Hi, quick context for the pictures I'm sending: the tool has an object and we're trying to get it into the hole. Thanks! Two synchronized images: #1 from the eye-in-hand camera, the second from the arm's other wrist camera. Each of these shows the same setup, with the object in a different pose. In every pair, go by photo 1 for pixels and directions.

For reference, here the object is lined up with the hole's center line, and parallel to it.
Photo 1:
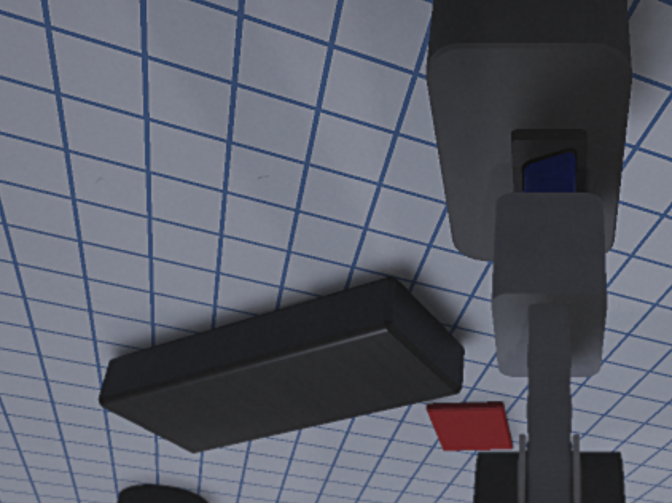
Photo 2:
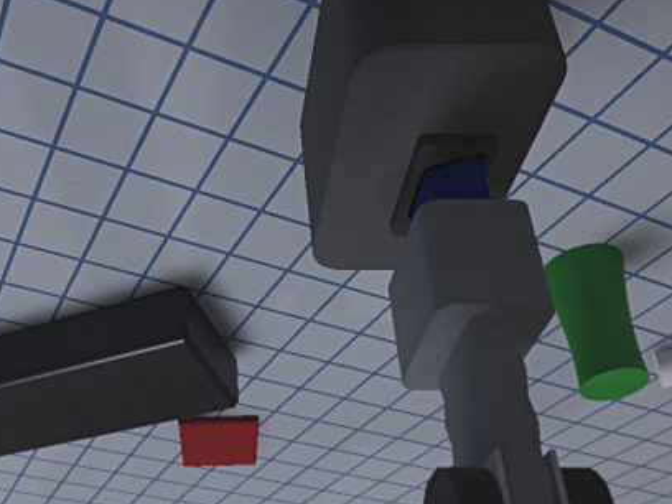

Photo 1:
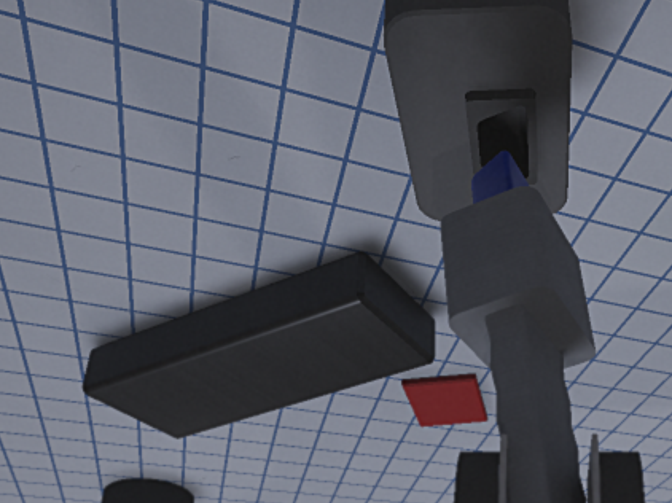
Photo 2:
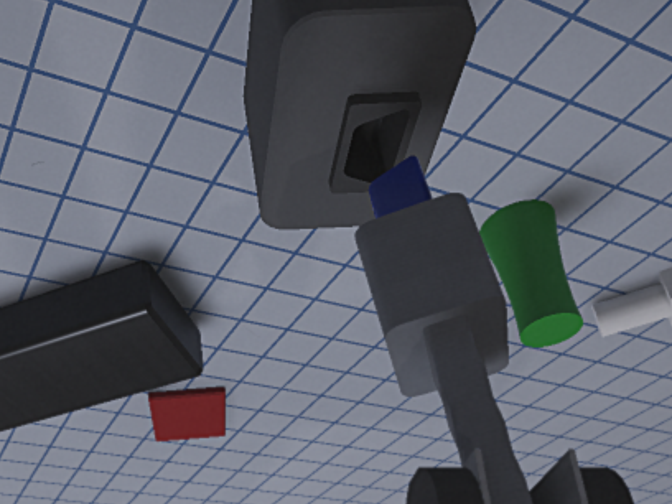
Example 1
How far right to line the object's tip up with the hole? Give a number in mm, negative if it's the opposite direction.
0
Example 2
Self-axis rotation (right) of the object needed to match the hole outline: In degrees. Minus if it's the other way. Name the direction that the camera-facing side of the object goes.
+22
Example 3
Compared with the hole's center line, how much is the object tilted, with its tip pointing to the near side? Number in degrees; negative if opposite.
0
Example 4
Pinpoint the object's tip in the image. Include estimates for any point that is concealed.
(505, 189)

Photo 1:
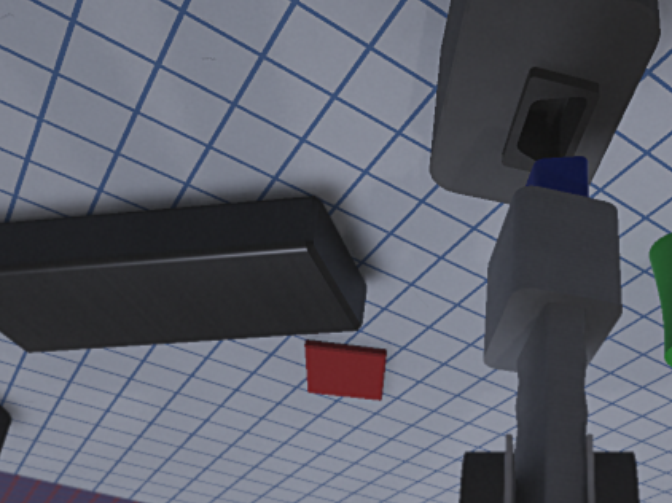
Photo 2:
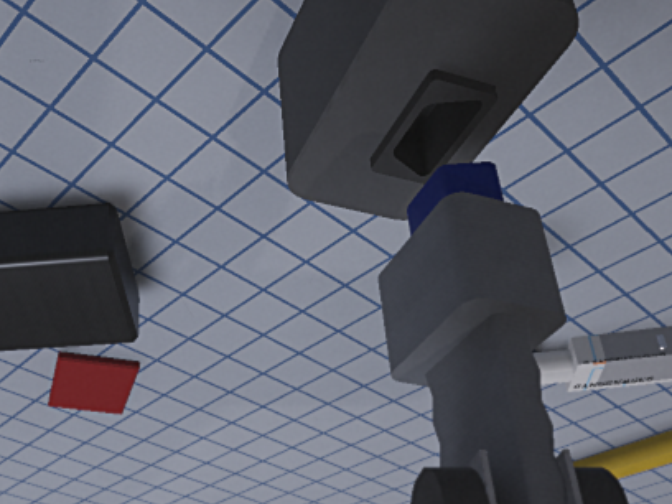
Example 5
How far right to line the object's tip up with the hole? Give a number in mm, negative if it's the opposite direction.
0
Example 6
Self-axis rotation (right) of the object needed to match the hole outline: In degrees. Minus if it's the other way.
0
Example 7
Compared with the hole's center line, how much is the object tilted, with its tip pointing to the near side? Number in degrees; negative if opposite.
0
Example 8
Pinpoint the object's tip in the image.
(550, 185)

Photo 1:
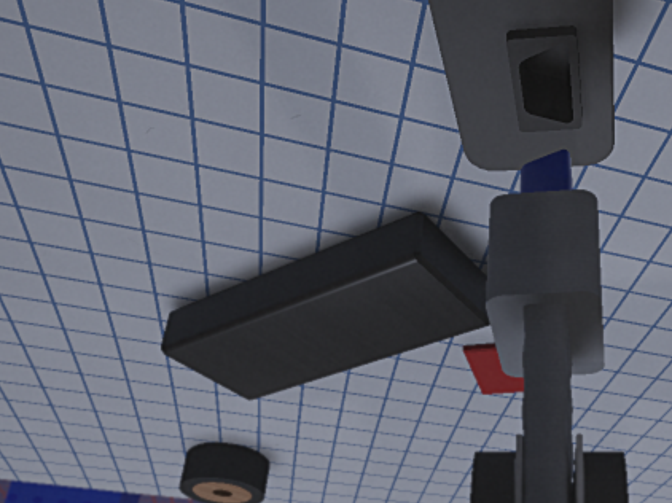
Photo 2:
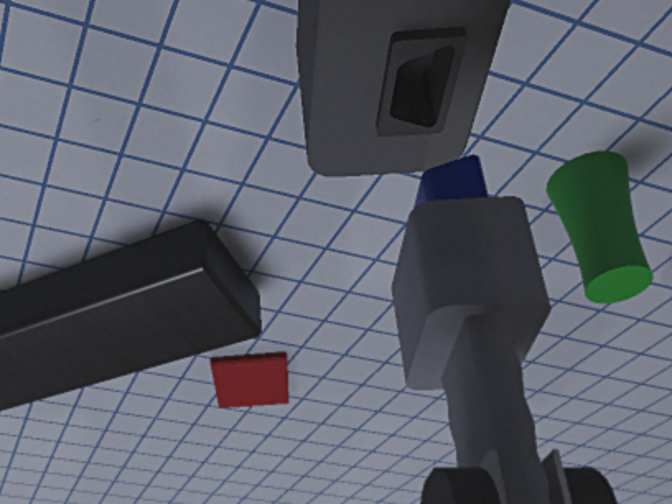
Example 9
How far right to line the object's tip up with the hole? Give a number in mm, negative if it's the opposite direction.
0
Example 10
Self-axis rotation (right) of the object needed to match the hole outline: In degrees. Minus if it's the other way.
0
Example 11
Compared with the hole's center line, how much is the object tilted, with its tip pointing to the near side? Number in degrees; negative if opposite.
0
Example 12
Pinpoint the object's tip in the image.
(548, 185)
